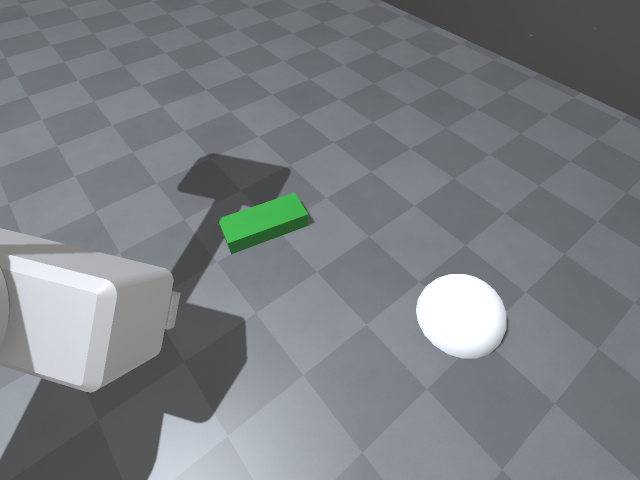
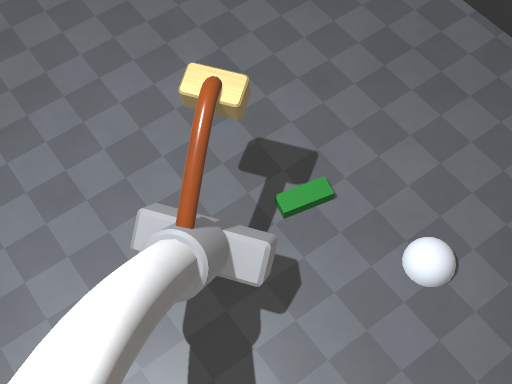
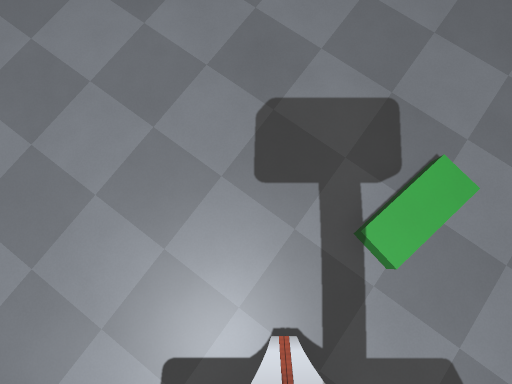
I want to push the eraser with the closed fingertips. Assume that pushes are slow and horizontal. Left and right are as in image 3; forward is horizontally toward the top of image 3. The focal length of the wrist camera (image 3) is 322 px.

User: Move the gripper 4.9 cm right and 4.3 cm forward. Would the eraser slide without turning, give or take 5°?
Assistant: Yes.

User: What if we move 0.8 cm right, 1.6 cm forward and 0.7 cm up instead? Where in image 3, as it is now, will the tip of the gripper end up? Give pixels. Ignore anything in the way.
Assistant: (303, 300)

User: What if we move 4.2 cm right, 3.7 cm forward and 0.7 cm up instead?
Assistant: (383, 249)

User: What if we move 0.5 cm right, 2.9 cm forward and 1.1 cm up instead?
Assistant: (297, 266)

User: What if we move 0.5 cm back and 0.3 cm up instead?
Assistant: (284, 352)

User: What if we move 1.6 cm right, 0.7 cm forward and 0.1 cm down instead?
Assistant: (321, 321)
